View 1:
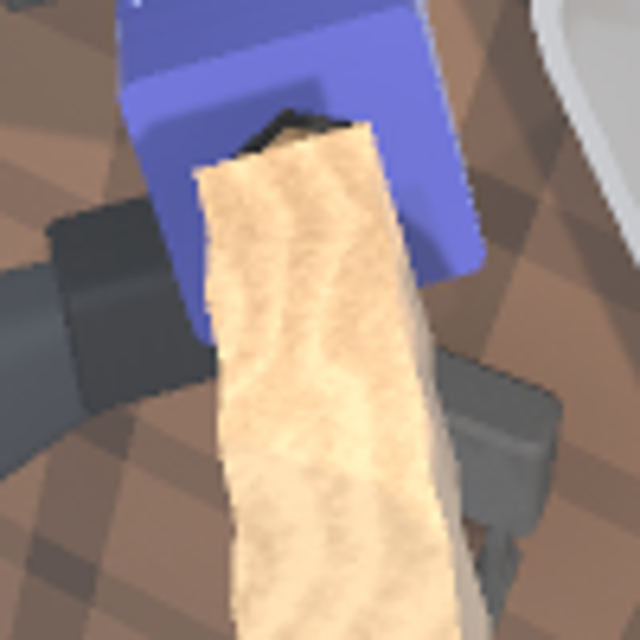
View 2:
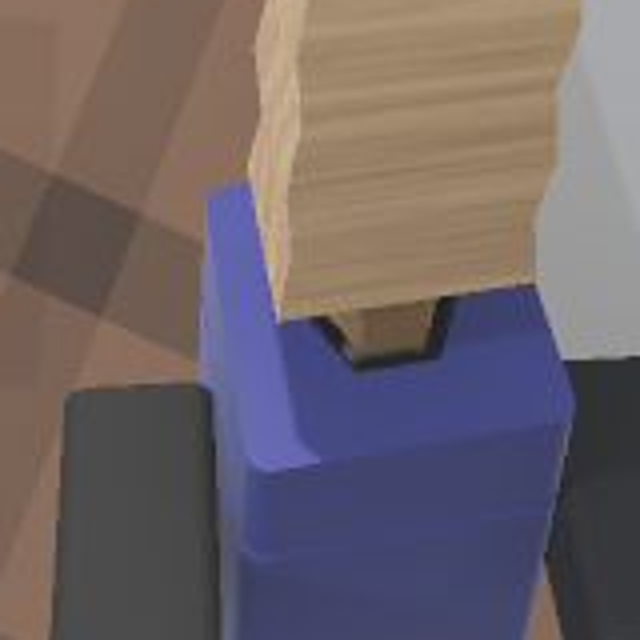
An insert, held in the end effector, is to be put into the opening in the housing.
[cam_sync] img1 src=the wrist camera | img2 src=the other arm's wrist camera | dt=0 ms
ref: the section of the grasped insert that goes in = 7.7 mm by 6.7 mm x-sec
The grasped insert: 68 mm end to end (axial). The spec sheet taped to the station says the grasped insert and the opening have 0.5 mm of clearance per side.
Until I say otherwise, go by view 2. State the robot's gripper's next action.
It's lined up and straight, so slide it straight in.
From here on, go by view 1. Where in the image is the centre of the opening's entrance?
[306, 179]
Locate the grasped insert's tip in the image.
[303, 179]
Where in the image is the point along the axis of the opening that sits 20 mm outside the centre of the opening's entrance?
[343, 431]
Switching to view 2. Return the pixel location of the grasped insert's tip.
[378, 297]
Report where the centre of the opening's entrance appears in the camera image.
[380, 296]
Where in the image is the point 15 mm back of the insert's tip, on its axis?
[399, 119]
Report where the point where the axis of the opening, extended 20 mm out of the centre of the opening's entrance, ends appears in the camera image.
[408, 54]
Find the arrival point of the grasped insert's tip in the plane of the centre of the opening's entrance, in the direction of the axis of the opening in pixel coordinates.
[378, 298]
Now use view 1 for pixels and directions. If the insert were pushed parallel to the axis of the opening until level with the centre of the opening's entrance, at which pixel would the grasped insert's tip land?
[303, 177]
